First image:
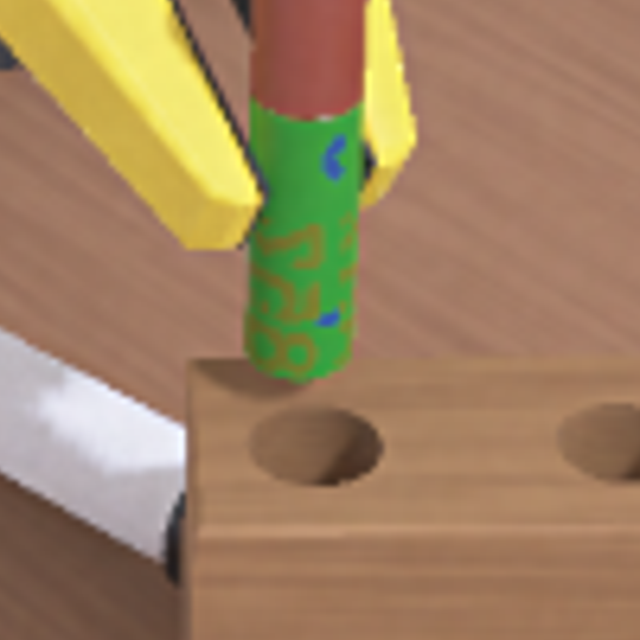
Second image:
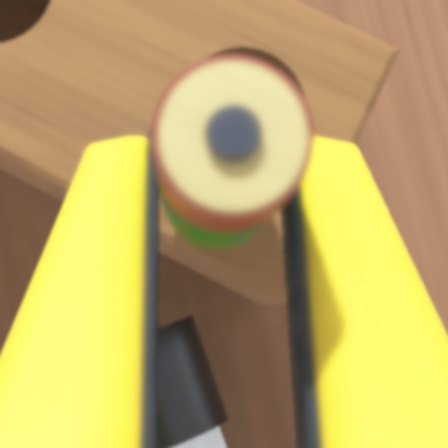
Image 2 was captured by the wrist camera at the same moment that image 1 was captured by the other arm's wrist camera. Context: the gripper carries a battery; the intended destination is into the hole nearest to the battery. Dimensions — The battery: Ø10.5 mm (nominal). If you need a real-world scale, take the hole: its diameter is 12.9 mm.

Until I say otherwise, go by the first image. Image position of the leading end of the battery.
(298, 351)
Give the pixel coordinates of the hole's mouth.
(315, 445)
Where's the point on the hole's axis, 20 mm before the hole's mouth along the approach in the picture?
(322, 270)
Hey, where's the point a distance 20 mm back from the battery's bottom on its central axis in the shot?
(304, 175)
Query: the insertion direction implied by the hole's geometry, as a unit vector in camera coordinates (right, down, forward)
[0.02, 0.81, 0.59]
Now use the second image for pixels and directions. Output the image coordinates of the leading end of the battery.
(216, 192)
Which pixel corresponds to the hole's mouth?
(243, 109)
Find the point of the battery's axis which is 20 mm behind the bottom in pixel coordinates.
(222, 172)
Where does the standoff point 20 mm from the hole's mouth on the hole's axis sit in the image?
(253, 75)
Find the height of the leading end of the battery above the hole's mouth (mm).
4.6
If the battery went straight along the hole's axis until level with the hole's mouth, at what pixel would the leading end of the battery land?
(215, 196)
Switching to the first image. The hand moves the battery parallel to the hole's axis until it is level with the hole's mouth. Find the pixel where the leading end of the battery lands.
(296, 389)
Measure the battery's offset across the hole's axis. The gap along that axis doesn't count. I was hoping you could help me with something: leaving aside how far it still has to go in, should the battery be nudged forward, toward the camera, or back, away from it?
forward
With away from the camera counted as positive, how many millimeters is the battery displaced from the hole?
9.0 mm
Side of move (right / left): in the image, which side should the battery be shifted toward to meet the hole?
Right
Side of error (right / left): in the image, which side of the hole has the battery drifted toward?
Left
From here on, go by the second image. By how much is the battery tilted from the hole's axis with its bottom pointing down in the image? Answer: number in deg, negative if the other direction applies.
0
